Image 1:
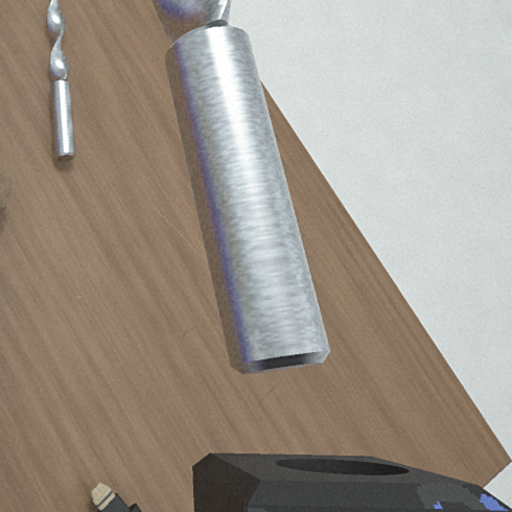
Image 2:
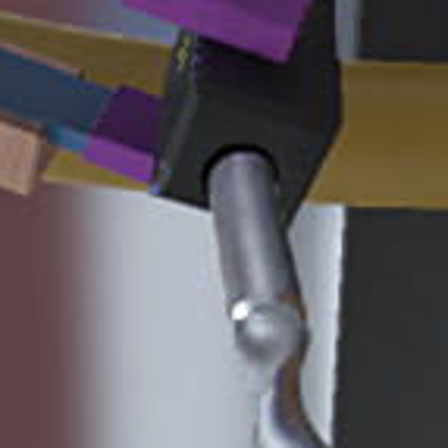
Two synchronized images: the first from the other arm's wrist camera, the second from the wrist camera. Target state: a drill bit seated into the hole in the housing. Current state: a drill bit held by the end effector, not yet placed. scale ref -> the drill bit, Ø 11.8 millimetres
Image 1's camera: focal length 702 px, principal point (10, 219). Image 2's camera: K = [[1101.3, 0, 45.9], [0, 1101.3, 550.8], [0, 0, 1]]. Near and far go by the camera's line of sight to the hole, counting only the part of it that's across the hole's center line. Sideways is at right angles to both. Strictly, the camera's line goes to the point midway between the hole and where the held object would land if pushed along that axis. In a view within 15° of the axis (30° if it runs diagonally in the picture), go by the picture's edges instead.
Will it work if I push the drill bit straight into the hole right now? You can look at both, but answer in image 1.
No. Tilt the drill bit's tail end 9 degrees right, pivoting on its leading end. Move the drill bit 5.7 mm right and 4.2 mm away from the camera. Then slide it straight in.
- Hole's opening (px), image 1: (339, 466)
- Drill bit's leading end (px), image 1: (281, 368)
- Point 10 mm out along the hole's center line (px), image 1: (332, 381)
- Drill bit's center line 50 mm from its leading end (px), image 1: (198, 15)
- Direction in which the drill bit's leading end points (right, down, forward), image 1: [0.13, 0.95, -0.29]
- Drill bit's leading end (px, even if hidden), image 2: (240, 180)
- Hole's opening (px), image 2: (239, 176)
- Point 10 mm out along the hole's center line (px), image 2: (238, 208)
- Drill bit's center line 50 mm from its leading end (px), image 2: (272, 345)
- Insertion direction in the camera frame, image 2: [0.13, -0.80, 0.59]
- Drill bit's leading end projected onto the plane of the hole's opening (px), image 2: (242, 143)
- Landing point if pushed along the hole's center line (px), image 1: (288, 467)

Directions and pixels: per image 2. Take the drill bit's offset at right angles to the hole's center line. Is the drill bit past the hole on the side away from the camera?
No

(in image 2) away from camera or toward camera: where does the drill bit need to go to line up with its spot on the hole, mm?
away from camera, 7.1 mm
